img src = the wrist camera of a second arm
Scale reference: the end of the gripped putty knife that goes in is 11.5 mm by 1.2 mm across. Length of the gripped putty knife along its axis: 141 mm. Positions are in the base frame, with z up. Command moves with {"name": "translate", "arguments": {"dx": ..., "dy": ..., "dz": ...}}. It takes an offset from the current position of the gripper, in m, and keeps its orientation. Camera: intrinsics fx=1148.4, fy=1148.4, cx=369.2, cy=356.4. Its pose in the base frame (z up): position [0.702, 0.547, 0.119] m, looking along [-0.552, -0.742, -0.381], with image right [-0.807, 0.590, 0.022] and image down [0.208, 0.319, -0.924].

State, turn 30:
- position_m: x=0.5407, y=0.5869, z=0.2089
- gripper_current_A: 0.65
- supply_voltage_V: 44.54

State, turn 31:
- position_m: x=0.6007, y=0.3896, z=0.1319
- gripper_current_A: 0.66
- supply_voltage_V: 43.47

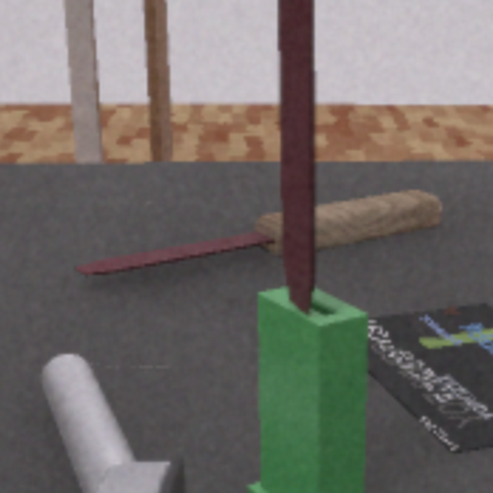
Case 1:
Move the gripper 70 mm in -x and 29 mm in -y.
{"name": "translate", "arguments": {"dx": -0.0700, "dy": -0.0290, "dz": 0.0000}}
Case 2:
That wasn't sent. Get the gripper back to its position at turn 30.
{"name": "translate", "arguments": {"dx": -0.0600, "dy": 0.1973, "dz": 0.0770}}
